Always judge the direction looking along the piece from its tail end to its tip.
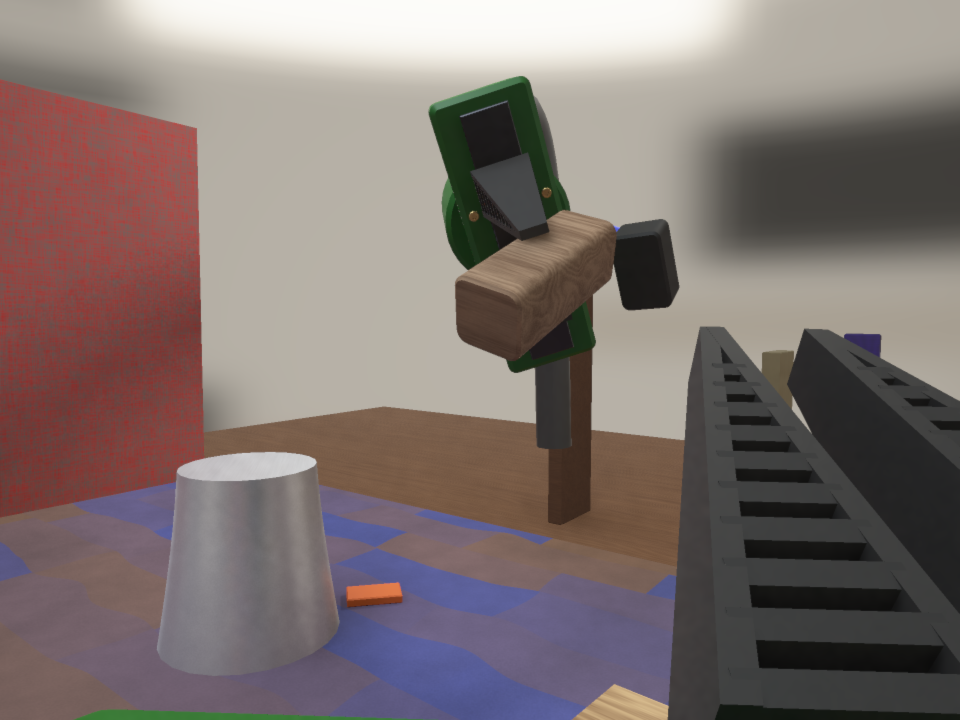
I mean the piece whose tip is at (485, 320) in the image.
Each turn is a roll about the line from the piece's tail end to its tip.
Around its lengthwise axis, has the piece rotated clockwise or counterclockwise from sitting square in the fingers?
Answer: Counterclockwise

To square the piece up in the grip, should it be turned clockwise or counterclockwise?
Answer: Clockwise
